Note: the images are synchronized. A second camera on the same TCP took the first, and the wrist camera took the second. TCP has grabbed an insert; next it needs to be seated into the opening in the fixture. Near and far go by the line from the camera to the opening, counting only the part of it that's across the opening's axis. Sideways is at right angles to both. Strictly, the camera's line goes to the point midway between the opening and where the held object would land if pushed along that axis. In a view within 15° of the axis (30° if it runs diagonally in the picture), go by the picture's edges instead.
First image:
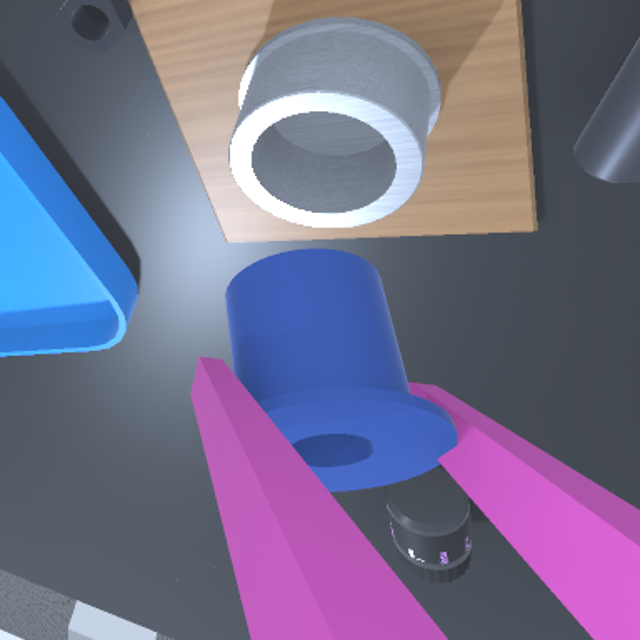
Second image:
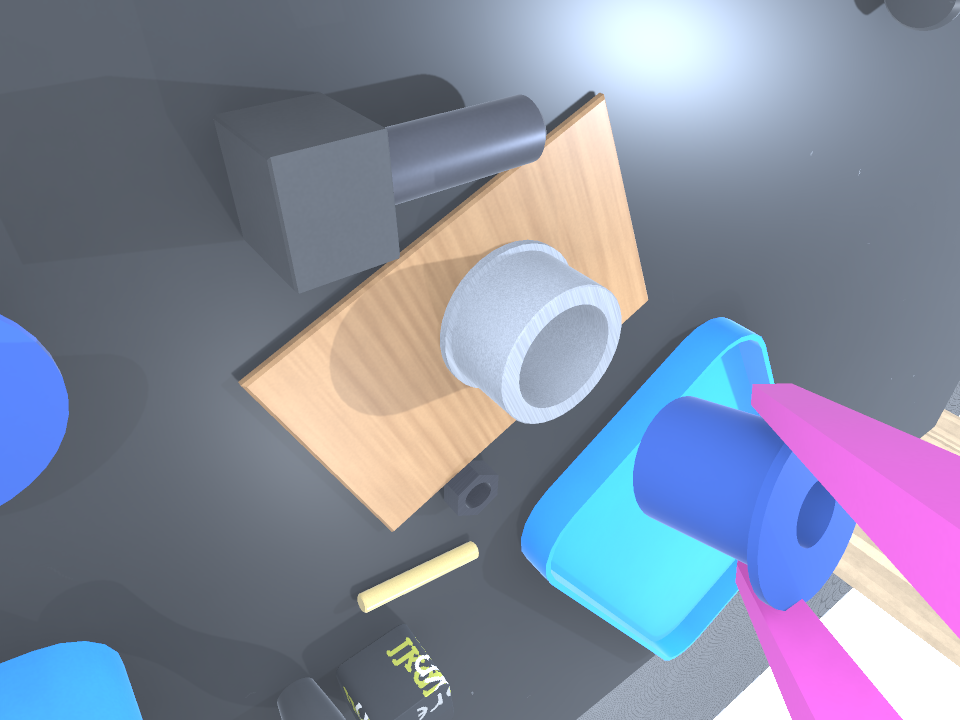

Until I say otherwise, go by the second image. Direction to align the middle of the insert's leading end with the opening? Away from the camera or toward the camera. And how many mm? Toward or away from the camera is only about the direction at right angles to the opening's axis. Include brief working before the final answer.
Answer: The second image: leading end at (676, 458), opening at (565, 357)
The first image: leading end at (301, 292), opening at (320, 165)
Let g be the gap along the axis, d the offset away from the second image's camera, and s the offset downward in the second image
s ≈ 3.5 mm
In the second image it looks 32.4 mm out along the axis: 0.82 g + 0.57 d - 0.01 s = 32.4
In the first image it looks 1.4 mm across the axis (right is positive): -0.77 d - 0.63 s = 1.4
Solving: g = 42.8 mm, d = -4.7 mm
Final answer: Away, 4.7 mm
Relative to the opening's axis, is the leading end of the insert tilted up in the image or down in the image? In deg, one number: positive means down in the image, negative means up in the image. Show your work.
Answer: Leading end at (676, 458)
30 mm back along its center line: (807, 509)
If it were straight, that would be at (796, 549)
The difference has a component of 38.1 px up in the image
At about 5.32 px/mm, that's 38.1 / 5.32 = 7.2 mm
Its back end leans asin(7.2 / 30) = 14° that way, so its leading end points down in the image
Final answer: 14
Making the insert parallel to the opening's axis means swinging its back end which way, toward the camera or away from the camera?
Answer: Away
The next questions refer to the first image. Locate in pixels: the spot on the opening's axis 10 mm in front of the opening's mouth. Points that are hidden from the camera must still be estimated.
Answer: (314, 195)
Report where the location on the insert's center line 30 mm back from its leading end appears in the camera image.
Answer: (328, 441)
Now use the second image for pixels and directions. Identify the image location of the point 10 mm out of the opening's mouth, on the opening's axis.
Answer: (591, 377)
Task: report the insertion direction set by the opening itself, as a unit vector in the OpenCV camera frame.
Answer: [-0.60, -0.48, 0.64]
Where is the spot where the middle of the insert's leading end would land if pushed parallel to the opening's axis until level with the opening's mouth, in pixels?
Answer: (548, 362)
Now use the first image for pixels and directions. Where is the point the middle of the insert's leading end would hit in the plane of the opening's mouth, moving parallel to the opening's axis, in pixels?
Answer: (331, 147)
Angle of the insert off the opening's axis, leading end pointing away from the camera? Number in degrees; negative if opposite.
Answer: -4
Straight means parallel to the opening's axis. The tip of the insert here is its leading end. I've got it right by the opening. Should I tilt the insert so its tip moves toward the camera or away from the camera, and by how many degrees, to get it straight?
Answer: Tip away from the camera, 4°
